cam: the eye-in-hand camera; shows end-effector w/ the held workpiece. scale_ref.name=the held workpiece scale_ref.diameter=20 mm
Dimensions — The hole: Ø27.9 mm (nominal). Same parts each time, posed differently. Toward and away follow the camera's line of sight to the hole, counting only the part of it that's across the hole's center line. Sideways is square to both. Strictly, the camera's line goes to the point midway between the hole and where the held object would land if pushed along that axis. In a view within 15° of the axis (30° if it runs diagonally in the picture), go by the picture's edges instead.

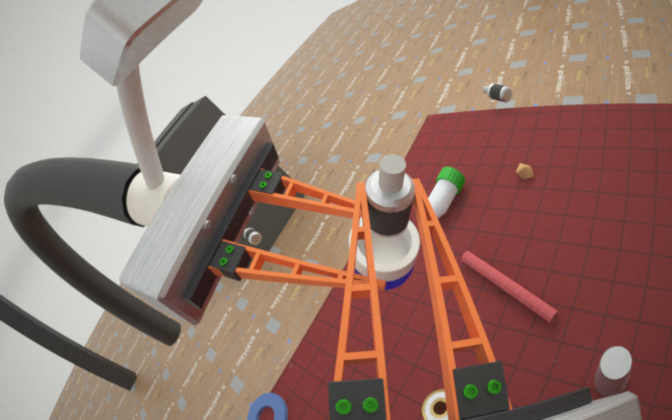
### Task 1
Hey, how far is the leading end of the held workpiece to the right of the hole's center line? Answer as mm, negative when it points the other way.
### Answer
0.0
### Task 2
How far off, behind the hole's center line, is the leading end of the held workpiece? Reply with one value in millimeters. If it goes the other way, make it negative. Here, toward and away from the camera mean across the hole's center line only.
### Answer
0.0
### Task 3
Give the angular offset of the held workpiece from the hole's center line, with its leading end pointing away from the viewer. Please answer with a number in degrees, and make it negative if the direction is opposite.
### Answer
0.0
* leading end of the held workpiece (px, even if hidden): x=386, y=221
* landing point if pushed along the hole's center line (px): x=384, y=239
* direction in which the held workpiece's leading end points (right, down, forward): [0.06, 0.57, 0.82]

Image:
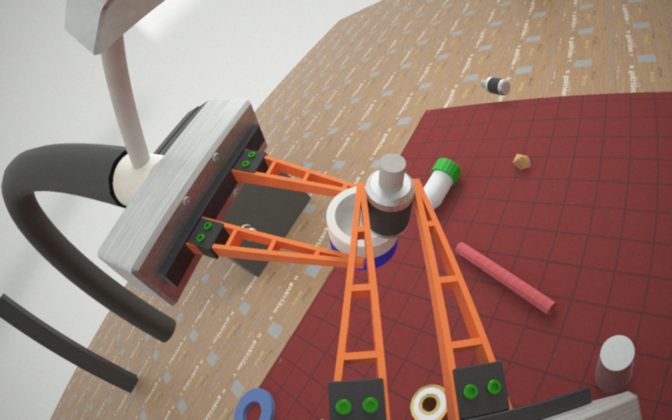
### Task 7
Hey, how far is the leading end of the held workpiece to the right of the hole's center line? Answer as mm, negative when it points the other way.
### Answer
10.9
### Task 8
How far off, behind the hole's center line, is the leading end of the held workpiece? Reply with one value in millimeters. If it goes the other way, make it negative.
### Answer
-5.9
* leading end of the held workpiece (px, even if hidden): x=386, y=222
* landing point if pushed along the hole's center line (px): x=386, y=225
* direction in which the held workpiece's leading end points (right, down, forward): [0.06, 0.59, 0.80]

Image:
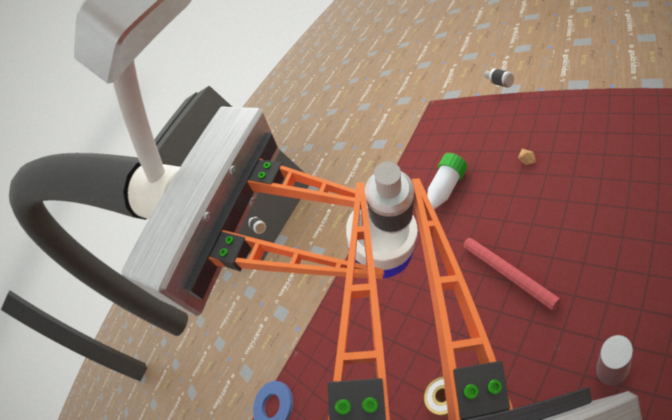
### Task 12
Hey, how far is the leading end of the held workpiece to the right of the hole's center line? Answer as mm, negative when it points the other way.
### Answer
4.2
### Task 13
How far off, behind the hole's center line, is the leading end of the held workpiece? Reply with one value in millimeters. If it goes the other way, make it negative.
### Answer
-0.2
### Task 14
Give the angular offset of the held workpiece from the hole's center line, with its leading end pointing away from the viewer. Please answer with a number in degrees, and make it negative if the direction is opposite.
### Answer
8.7
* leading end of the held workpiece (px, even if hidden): x=391, y=215
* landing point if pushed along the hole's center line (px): x=390, y=229
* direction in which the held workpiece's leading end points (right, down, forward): [0.18, 0.41, 0.89]

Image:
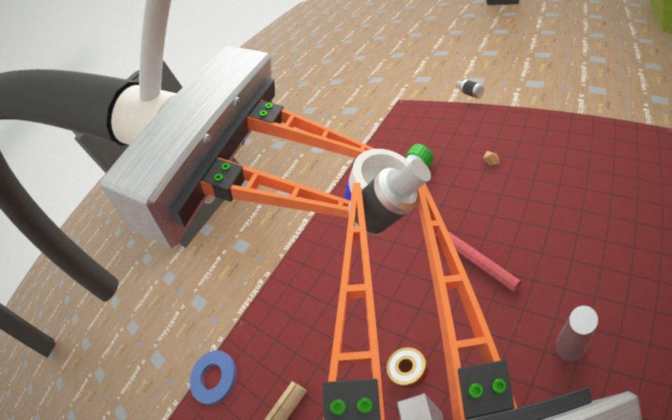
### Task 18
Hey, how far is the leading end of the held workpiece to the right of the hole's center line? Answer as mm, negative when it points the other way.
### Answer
-1.0
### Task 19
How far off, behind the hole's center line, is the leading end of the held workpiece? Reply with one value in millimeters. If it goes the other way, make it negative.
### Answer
-34.2
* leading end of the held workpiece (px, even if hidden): x=364, y=217
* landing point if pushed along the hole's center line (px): x=362, y=221
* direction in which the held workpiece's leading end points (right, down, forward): [-0.49, 0.48, 0.73]

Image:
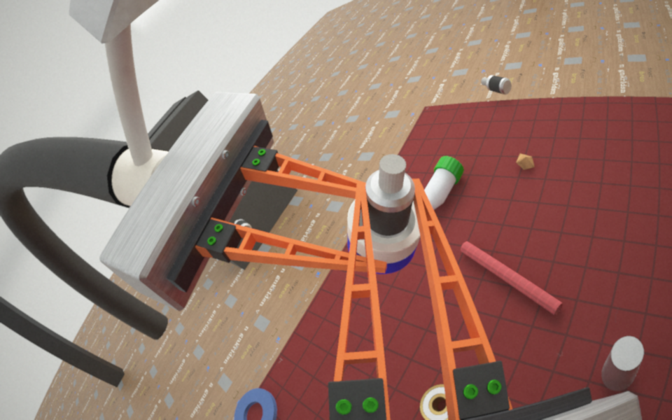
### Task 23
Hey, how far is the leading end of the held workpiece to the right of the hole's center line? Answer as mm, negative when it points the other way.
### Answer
0.6
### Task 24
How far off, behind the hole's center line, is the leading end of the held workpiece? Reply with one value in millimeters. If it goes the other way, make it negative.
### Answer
-2.2
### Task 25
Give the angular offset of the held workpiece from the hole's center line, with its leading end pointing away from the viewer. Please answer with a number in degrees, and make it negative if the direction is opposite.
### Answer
0.4
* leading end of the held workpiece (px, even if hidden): x=386, y=221
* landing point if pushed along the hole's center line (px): x=386, y=222
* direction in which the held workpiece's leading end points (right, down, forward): [0.06, 0.57, 0.82]

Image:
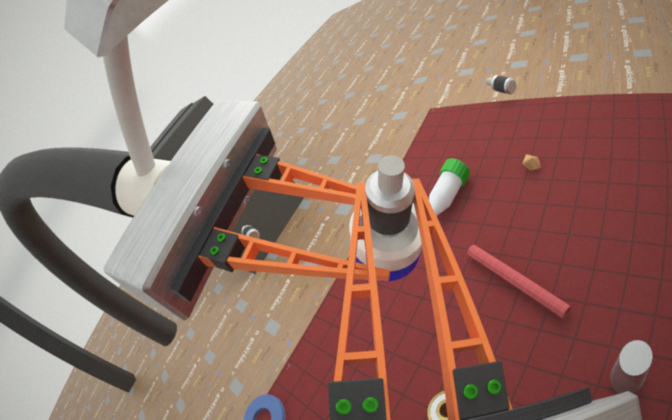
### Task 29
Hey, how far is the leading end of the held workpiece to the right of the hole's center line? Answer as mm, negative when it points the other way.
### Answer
-0.5
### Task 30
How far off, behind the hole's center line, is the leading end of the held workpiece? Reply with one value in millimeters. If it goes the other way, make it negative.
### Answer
2.2
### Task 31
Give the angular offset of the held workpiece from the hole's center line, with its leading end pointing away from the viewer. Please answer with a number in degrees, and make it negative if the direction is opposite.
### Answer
2.3
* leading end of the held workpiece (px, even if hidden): x=388, y=220
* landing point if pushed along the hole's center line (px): x=387, y=221
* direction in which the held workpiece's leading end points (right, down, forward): [0.09, 0.55, 0.83]

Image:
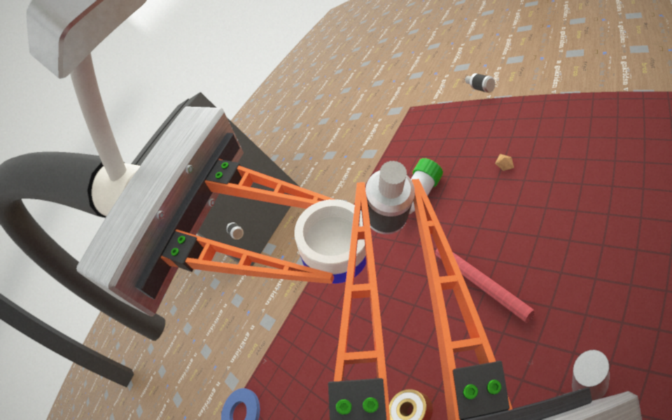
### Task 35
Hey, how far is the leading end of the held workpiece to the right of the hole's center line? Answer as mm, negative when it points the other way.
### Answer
25.7
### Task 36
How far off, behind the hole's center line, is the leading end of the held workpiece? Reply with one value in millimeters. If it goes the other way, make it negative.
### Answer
4.4
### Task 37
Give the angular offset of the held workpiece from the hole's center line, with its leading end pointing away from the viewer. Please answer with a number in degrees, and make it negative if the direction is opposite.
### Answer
9.3
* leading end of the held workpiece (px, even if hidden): x=386, y=215
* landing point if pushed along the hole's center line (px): x=385, y=221
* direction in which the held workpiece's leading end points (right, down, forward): [0.06, 0.43, 0.90]

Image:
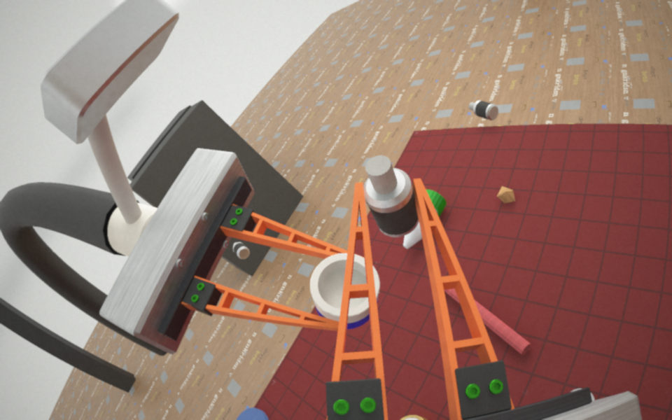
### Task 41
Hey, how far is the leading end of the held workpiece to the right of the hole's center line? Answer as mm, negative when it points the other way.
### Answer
24.6
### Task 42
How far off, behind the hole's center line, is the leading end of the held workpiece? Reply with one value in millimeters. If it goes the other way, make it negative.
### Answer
19.6
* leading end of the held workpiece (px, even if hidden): x=399, y=220
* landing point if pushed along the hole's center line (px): x=393, y=252
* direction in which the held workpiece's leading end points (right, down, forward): [0.34, 0.54, 0.77]
